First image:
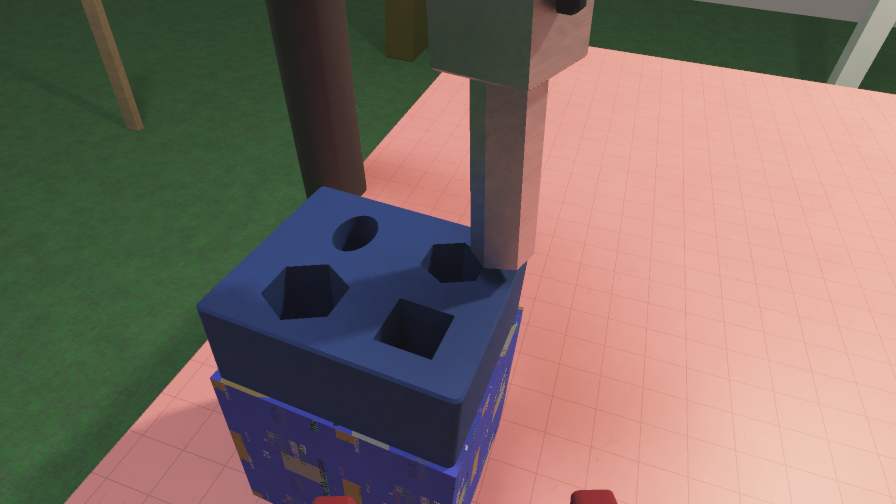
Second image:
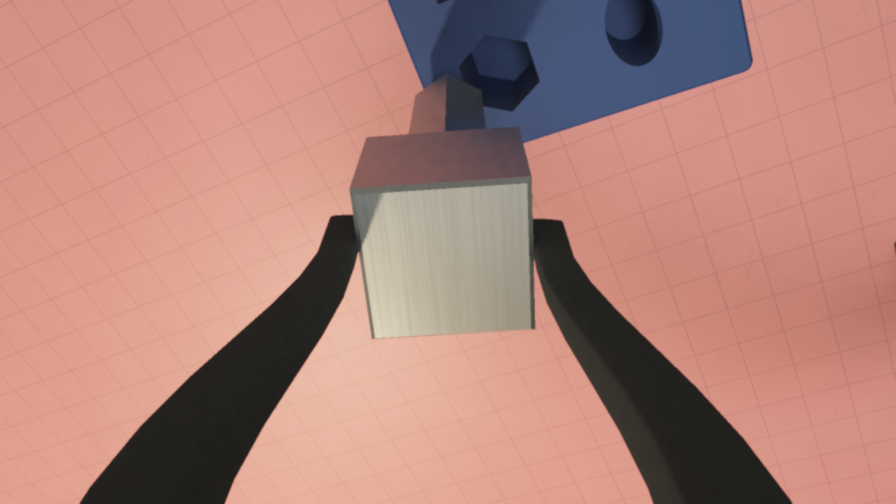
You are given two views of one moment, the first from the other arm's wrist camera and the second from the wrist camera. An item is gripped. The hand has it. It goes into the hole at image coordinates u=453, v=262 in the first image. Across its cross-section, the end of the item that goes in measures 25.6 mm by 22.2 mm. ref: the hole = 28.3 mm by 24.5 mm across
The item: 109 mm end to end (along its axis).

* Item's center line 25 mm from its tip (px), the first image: (504, 199)
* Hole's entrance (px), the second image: (499, 74)
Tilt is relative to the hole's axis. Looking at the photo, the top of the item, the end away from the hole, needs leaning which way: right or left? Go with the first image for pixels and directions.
right
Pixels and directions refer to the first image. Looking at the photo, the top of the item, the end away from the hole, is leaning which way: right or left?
left
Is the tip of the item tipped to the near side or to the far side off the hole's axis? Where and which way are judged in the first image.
Near side
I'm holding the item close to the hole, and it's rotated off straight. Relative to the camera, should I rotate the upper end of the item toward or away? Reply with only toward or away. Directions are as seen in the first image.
toward
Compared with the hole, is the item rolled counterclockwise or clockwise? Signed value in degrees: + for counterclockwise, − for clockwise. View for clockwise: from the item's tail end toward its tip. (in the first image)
-17
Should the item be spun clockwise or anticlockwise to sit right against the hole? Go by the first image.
anticlockwise
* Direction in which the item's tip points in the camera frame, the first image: [0.04, 0.78, 0.62]
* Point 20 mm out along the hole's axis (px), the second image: (496, 91)
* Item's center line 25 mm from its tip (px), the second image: (449, 134)
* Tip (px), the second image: (449, 111)
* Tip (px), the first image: (502, 251)
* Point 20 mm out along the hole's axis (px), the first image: (456, 223)
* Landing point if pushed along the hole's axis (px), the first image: (499, 268)
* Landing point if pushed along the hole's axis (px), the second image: (452, 102)
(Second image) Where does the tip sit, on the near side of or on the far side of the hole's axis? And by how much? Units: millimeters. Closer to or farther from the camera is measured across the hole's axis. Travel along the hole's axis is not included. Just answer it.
Far side, 14 mm
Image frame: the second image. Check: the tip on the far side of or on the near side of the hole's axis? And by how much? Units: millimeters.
Far side, 14 mm
